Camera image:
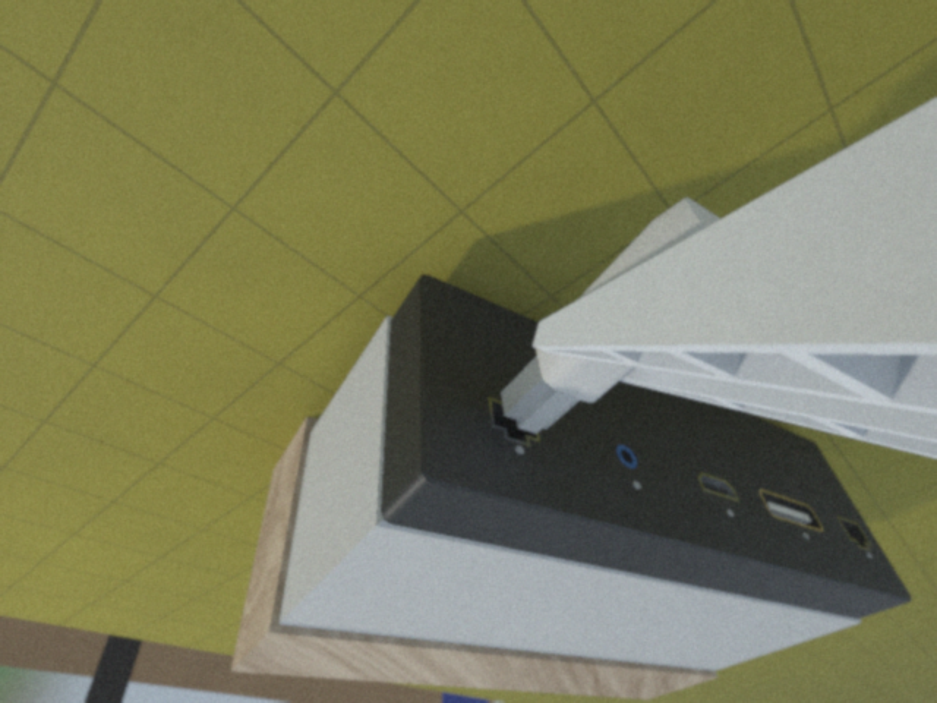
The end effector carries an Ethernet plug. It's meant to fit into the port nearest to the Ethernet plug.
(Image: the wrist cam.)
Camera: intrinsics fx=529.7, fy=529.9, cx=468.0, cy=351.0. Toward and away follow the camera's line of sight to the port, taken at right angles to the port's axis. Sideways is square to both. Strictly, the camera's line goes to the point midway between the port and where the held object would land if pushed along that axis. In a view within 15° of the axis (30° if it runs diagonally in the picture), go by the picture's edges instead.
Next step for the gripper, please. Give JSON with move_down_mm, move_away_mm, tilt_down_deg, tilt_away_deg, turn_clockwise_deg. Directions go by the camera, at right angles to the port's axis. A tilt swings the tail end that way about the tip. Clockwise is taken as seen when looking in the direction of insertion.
{"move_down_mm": -0.1, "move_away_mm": 0.0, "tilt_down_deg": 0, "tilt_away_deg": 0, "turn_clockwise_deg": 0}
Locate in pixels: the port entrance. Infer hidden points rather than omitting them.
(514, 419)
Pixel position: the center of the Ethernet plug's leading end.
(523, 411)
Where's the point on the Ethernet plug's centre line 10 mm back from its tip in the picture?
(549, 386)
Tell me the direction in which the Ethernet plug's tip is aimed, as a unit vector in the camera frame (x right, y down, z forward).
[-0.52, 0.62, 0.59]
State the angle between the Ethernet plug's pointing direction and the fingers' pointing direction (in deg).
41
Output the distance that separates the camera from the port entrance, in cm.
12.5 cm
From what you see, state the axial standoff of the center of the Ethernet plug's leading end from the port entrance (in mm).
3.6
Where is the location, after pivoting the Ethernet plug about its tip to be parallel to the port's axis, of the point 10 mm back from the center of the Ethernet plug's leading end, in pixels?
(549, 386)
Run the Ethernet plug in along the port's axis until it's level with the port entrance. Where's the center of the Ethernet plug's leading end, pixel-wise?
(514, 419)
